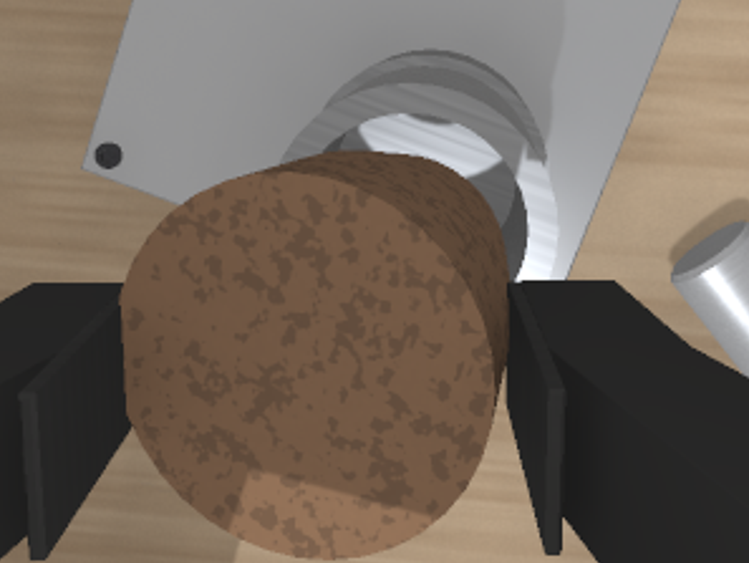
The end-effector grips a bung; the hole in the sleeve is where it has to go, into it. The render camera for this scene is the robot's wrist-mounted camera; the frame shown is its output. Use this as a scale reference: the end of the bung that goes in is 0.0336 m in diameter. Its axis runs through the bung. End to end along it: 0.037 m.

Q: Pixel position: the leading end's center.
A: (402, 256)
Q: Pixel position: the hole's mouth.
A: (410, 230)
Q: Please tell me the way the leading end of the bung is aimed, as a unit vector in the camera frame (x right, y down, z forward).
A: [0.24, -0.14, 0.96]
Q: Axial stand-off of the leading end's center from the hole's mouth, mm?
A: Hard to tell from nearly end-on: probably 5 to 19 mm. A side view would help.
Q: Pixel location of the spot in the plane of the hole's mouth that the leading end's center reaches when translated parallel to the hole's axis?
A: (410, 230)
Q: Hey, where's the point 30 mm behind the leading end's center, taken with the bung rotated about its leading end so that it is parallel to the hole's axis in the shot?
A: (377, 345)
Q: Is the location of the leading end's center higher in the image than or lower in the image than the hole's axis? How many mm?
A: 0.0 mm
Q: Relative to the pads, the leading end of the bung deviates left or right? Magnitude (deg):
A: Right, 15 degrees
